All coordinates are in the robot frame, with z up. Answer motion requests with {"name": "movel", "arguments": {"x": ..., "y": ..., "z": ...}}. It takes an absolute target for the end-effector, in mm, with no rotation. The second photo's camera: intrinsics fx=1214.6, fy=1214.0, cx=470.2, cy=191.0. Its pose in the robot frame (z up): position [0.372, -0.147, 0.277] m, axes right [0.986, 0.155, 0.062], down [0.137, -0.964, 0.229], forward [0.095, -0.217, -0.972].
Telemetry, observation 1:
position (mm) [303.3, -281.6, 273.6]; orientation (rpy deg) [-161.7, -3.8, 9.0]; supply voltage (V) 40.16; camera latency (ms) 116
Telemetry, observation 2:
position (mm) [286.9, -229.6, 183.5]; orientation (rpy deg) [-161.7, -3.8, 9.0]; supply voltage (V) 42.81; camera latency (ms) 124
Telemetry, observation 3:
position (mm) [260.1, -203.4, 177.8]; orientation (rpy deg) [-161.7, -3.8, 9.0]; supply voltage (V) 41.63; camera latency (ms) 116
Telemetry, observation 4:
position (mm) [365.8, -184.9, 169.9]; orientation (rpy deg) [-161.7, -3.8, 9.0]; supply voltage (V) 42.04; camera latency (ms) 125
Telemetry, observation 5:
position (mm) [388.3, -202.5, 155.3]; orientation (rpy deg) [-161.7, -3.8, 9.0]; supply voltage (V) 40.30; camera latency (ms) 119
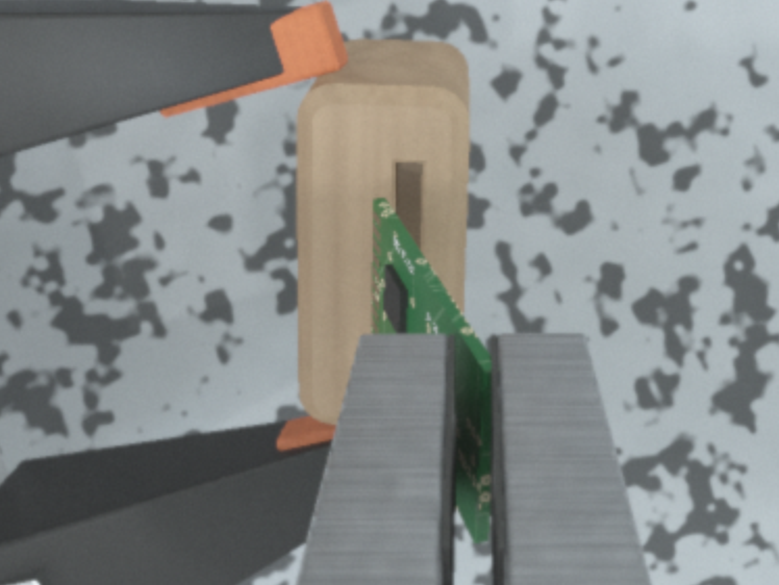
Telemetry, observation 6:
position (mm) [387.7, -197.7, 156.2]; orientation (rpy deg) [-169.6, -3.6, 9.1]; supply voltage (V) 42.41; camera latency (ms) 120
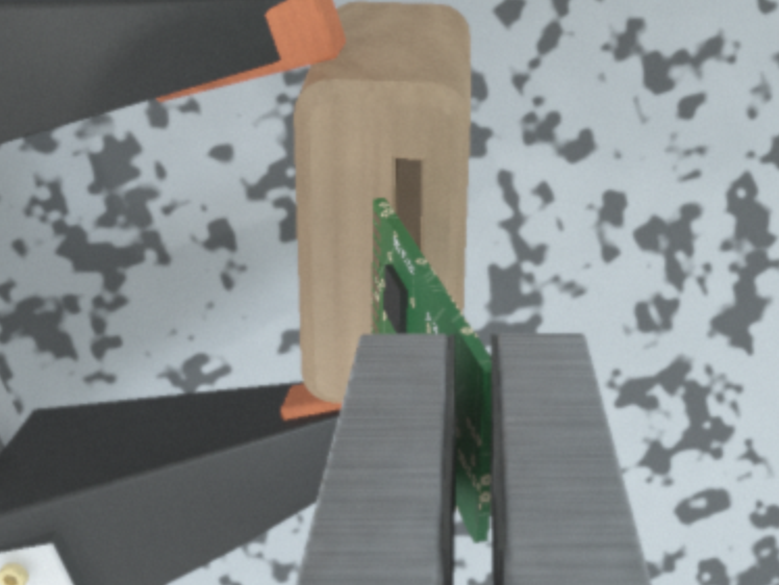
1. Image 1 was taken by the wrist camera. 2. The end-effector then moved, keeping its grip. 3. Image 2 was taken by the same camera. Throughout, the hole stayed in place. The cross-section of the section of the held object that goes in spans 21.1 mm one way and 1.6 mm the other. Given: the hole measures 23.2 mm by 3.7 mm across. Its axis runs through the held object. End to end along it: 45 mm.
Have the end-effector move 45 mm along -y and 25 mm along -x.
{"name": "movel", "arguments": {"x": 362.7, "y": -242.7, "z": 156.2}}
